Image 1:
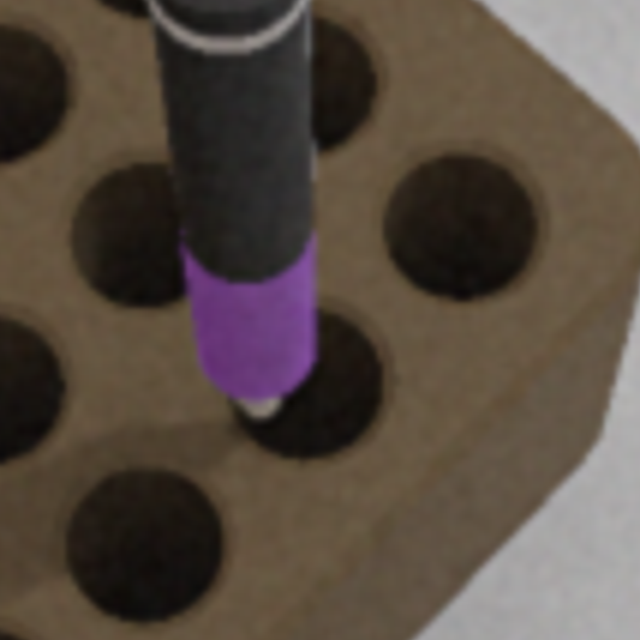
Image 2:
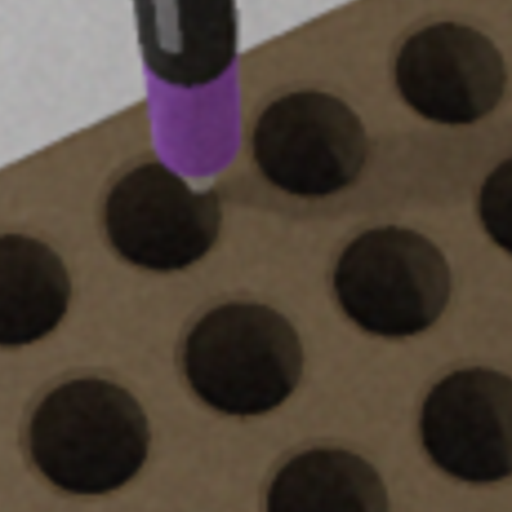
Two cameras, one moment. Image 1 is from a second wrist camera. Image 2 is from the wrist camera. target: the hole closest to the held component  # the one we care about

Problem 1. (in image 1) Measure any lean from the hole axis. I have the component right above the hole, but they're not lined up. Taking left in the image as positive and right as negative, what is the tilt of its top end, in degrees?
-2°
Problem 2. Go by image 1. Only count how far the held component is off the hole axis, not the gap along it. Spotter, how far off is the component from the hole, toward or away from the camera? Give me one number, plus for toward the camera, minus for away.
+2.3 mm
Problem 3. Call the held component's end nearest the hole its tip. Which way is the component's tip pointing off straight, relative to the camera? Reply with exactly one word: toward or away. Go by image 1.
toward
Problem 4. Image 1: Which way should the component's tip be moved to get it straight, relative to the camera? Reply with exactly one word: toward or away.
away
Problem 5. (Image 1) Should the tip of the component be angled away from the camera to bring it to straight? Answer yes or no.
yes
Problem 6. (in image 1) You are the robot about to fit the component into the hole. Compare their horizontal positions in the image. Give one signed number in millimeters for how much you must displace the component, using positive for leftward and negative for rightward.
-3.4 mm
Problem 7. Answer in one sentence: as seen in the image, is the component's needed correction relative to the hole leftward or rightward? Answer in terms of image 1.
Its needed correction is rightward.
